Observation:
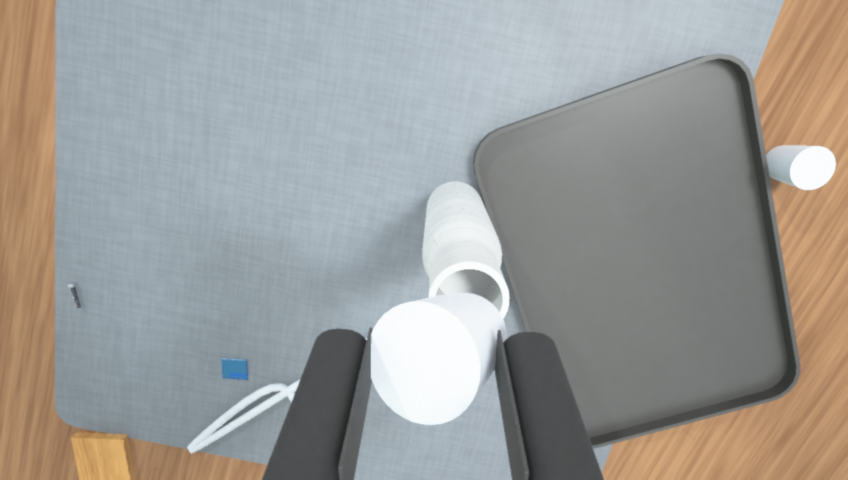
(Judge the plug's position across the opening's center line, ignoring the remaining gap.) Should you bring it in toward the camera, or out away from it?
Out away from it
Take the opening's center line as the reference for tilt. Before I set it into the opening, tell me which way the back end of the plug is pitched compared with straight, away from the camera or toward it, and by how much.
Toward the camera by 17°
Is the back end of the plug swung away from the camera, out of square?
No
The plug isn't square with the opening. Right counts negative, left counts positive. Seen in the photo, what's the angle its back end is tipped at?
20°
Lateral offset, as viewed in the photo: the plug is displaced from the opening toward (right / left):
Left
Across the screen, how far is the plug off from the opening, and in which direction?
1.7 mm to the left
